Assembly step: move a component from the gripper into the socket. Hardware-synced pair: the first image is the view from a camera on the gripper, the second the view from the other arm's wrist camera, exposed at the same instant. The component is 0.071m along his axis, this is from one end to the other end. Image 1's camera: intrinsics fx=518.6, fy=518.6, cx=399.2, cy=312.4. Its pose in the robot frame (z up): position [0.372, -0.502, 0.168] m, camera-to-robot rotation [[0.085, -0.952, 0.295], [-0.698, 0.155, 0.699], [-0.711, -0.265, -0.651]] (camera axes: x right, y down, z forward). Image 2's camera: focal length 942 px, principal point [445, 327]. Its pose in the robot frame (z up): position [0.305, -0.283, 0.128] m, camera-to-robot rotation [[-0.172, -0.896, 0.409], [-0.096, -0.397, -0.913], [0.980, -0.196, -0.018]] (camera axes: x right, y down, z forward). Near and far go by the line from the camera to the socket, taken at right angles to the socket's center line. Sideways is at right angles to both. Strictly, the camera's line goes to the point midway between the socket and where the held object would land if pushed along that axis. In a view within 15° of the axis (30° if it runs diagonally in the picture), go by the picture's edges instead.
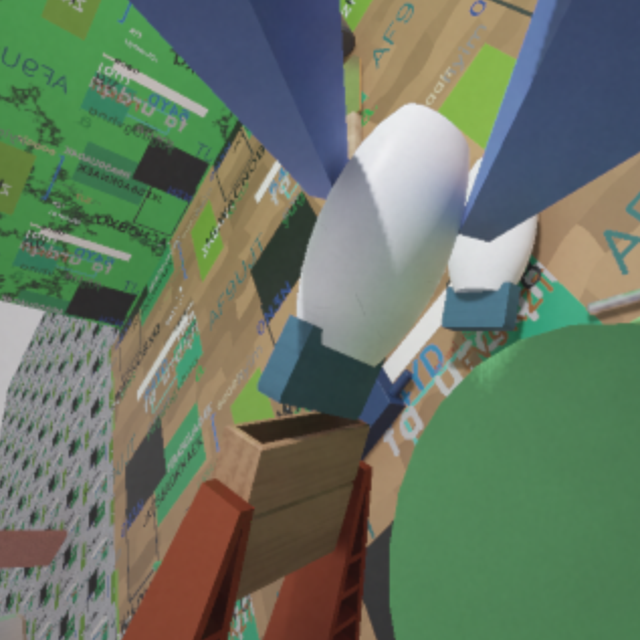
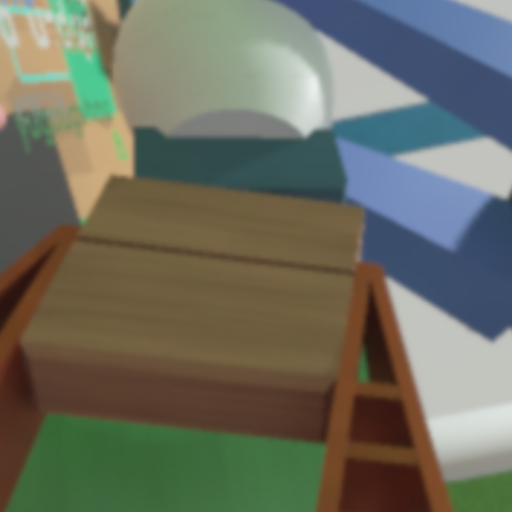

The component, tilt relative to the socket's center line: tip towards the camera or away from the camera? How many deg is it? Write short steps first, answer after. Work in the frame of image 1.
If it were straight, the component would be seen about 70° from end-on
It's seen about 82° from end-on
Its tail end leans 82 - 70 = 12° away from the camera, so its tip points towards the camera
So: 12° towards

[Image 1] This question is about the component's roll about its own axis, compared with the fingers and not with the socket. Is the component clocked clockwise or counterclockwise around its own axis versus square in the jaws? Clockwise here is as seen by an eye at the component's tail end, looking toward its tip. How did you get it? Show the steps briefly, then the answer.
Across its tip, its midline runs from [301, 401] to [321, 412]
Square in the fingers, that would run from [298, 400] to [324, 412]
So it's rolled about 29° clockwise
So: clockwise

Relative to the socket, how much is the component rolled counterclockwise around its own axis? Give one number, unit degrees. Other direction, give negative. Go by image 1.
+1

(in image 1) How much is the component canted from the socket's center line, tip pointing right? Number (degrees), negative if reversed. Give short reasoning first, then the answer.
Tip at [311, 406]
50 mm back along its center line: [400, 211]
If it were straight, that would be at [369, 191]
The difference has a component of 36.4 px right
At about 4.42 px/mm, that's 36.4 / 4.42 = 8.2 mm
Its tail end leans asin(8.2 / 50) = 9° that way, so its tip points left
So: -9
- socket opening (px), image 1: [305, 424]
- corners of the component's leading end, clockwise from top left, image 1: [257, 390], [336, 409], [356, 420], [279, 403]
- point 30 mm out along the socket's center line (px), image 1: [339, 299]
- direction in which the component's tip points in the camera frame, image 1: [-0.41, 0.91, -0.09]
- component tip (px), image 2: [244, 206]
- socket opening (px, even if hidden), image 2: [239, 222]
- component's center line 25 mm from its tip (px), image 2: [232, 121]
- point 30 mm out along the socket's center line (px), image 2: [272, 121]
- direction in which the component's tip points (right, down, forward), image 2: [0.23, 0.67, -0.71]
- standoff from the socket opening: 4.5 mm
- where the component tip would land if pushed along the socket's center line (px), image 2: [238, 223]
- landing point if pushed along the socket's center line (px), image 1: [306, 424]
